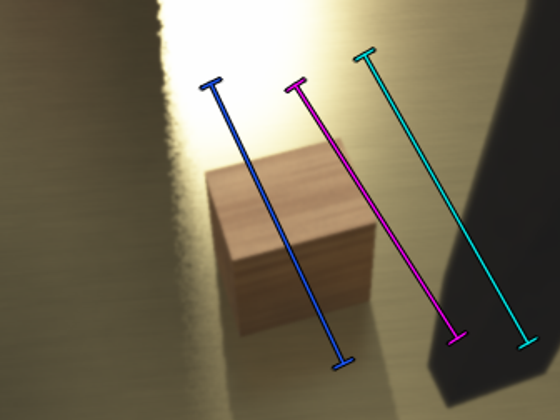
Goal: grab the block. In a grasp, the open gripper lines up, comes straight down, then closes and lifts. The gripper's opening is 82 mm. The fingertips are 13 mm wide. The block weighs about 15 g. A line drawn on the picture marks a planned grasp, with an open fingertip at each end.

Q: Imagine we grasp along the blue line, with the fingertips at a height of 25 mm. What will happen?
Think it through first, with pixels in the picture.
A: Open fingertips: [210, 83] and [343, 363]
Way in: clear.
The fingers overlap it by 8 mm from their tips.
Width at the pads: 24 mm
Once gripped, the pads press on it head-on.
Weight: about 15 g
Center of mass: [289, 238], 3 mm horizontally from the middle of where it's gripped
The pads can hold that.
Answer: It's held firmly, and lifts cleanly.
